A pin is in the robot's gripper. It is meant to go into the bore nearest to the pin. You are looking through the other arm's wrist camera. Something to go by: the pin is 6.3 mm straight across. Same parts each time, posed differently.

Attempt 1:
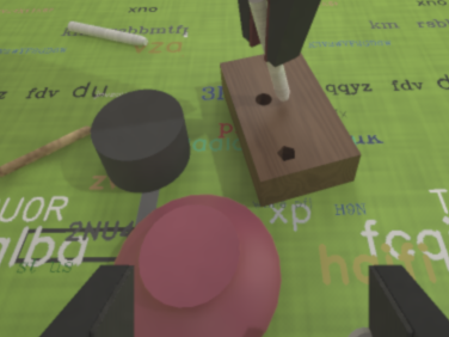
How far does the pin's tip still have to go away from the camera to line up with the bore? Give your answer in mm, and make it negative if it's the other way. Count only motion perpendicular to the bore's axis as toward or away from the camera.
1.7
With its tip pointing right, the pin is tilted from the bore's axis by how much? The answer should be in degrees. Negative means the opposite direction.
12
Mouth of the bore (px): [263, 99]

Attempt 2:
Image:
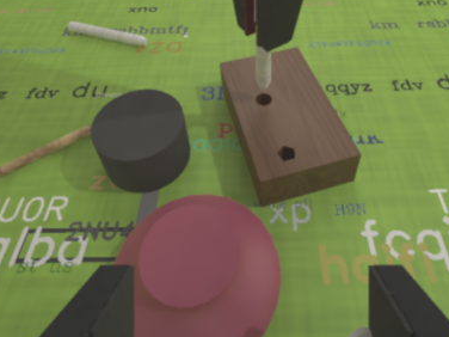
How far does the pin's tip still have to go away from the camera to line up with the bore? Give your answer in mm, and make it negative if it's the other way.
0.0
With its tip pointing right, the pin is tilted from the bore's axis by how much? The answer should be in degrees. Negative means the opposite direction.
0
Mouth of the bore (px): [263, 99]

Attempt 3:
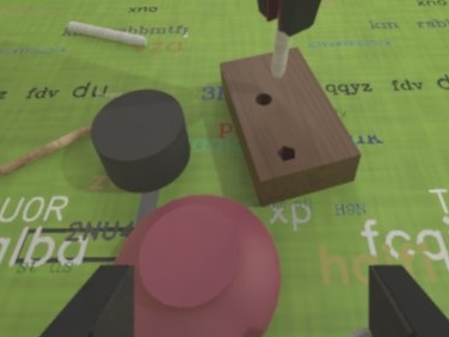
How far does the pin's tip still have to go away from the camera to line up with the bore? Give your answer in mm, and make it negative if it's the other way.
-4.5
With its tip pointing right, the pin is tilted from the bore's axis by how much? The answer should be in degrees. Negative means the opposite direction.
-5
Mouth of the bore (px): [263, 99]

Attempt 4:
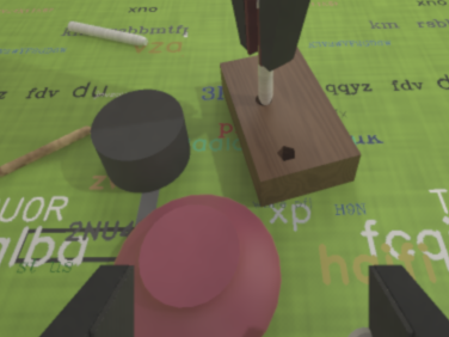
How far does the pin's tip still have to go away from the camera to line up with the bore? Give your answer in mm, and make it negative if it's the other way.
1.6
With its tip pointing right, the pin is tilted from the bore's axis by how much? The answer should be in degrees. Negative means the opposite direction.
0
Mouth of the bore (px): [263, 99]

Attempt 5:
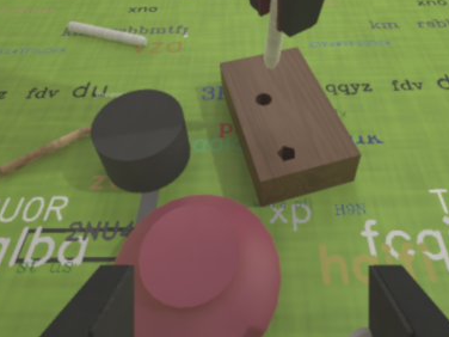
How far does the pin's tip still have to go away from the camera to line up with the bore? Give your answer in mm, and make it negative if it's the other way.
2.9
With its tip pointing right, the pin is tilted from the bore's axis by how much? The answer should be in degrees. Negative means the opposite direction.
-5
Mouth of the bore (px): [263, 99]

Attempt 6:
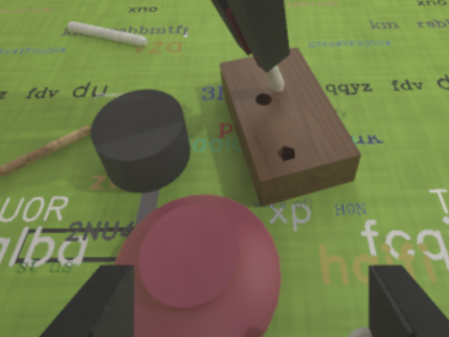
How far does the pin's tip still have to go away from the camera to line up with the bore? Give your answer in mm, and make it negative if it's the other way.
-4.9
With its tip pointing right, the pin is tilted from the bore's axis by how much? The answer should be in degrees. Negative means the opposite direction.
14
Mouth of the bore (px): [263, 99]
